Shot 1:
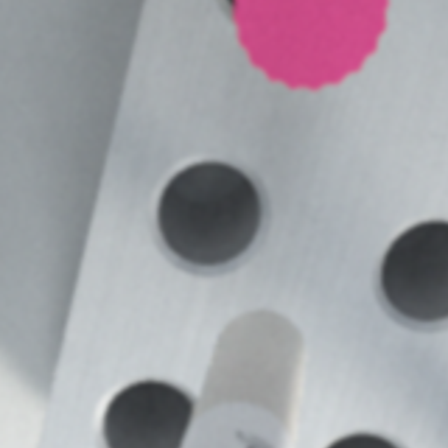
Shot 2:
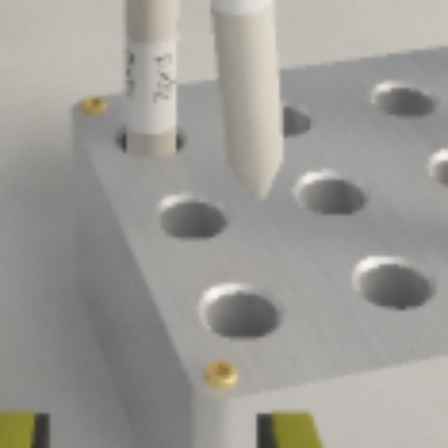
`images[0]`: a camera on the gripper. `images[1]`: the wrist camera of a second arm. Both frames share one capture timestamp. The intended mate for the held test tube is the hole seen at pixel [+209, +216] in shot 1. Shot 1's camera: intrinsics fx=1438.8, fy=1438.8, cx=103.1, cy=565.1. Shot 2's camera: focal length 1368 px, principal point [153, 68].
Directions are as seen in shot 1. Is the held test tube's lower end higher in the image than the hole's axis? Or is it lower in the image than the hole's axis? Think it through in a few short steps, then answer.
Leading end at [265, 331], hole at [209, 216]
Gap along the axis ≈ 9.9 mm
Pushed straight in, it lands at [261, 309]
Its miss has a component of 93.0 px down in the image
Scale that way ≈ 7.38 px/mm
Offset = 93.0 / 7.38 = 12.6 mm
Answer: Lower
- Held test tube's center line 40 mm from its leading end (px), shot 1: [241, 437]
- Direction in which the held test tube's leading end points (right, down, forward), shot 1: [0.16, -0.42, 0.89]
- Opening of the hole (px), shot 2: [191, 216]
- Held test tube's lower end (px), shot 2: [258, 197]
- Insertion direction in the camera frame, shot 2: [0.00, 0.87, 0.50]
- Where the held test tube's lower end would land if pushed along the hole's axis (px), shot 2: [256, 237]
